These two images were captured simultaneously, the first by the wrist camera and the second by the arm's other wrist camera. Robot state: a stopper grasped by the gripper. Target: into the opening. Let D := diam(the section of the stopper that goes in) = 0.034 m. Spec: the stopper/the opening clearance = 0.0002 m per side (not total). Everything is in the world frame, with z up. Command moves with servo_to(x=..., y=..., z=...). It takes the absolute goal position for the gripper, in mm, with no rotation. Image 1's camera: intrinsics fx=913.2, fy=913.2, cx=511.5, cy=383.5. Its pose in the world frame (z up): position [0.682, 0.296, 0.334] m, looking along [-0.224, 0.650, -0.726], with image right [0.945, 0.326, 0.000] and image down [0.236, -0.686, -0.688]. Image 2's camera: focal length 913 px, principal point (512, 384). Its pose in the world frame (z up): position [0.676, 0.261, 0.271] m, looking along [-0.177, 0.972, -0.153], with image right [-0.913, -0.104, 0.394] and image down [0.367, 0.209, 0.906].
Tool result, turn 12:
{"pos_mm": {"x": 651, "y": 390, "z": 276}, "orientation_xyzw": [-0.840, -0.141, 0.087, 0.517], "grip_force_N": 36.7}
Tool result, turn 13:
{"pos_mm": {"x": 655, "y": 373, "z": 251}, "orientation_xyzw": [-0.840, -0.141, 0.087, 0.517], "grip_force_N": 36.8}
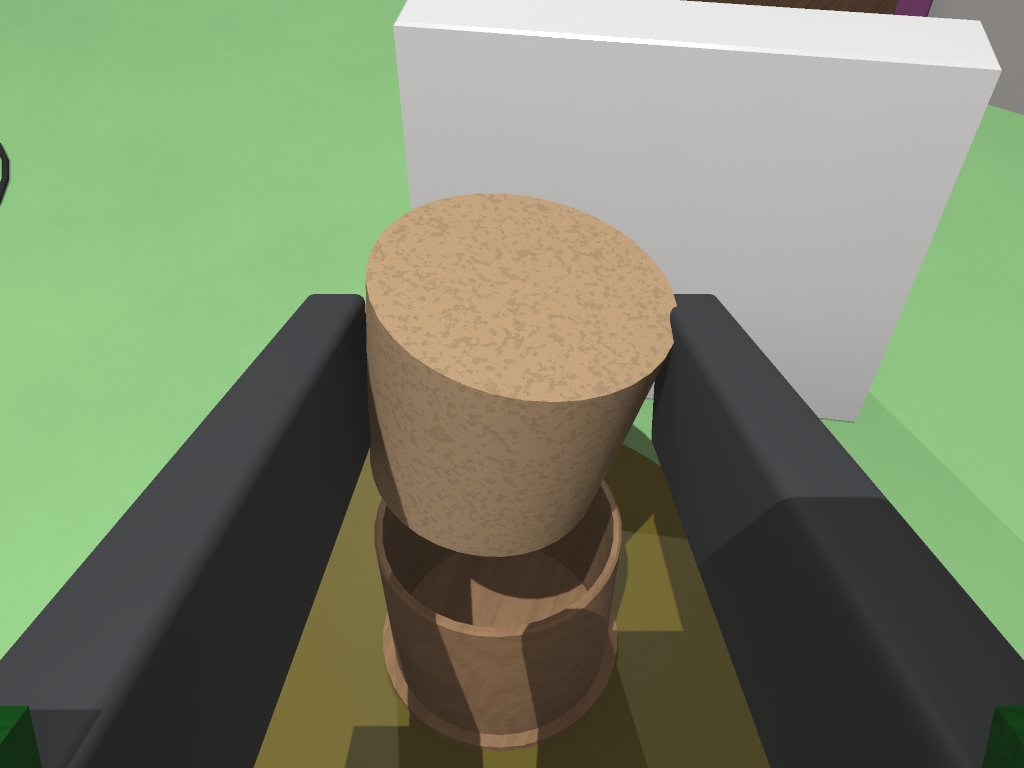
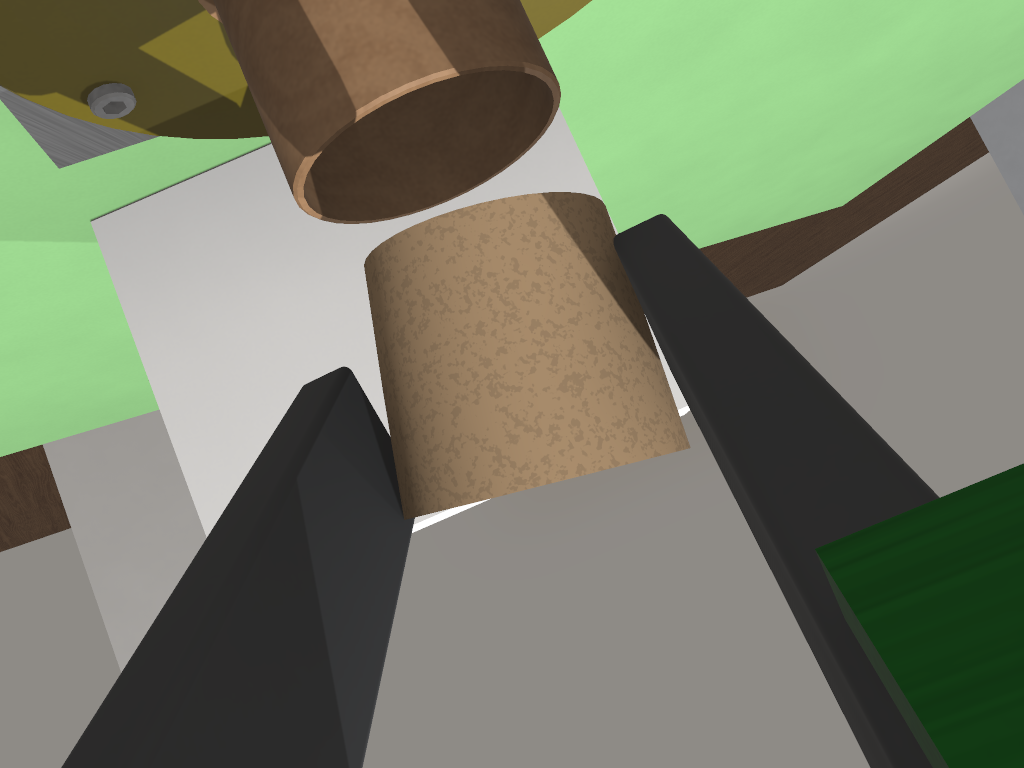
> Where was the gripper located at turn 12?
{"x": 651, "y": 390, "z": 276}

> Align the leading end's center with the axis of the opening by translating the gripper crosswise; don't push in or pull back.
servo_to(x=657, y=373, z=251)

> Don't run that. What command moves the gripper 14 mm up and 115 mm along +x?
servo_to(x=770, y=373, z=265)

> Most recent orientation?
[-0.840, -0.141, 0.087, 0.517]
